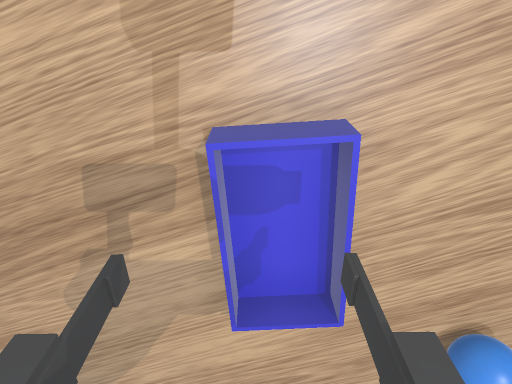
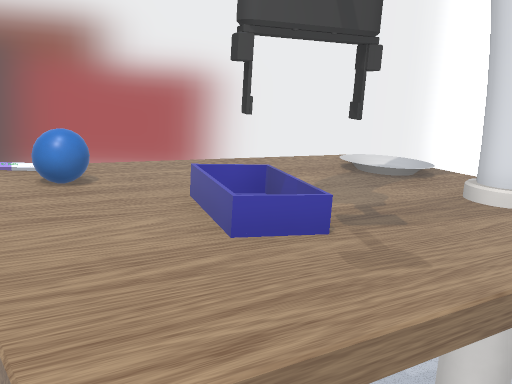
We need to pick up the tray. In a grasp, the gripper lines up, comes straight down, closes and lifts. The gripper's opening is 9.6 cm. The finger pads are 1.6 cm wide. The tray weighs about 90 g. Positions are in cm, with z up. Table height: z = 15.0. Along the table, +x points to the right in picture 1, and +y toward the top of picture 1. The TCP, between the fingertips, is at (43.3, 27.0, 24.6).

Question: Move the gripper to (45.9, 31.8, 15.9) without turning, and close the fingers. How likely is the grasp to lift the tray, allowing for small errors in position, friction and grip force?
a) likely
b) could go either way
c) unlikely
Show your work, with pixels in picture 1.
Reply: Open fingertips: (204, 114) and (358, 113)
Their height above the table: 0.9 cm
Way in: clear.
The fingers overlap it by 2.6 cm from their tips.
They only catch its edge, so the first finger pushes it aside.
Answer: c

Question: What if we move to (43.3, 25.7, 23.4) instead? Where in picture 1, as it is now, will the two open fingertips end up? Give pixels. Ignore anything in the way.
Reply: (140, 272) and (333, 271)

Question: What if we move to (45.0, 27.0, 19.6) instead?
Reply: (186, 210) and (349, 209)

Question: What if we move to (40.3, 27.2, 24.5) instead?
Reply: (60, 264) and (274, 262)

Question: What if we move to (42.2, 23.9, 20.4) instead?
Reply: (143, 261) and (300, 260)
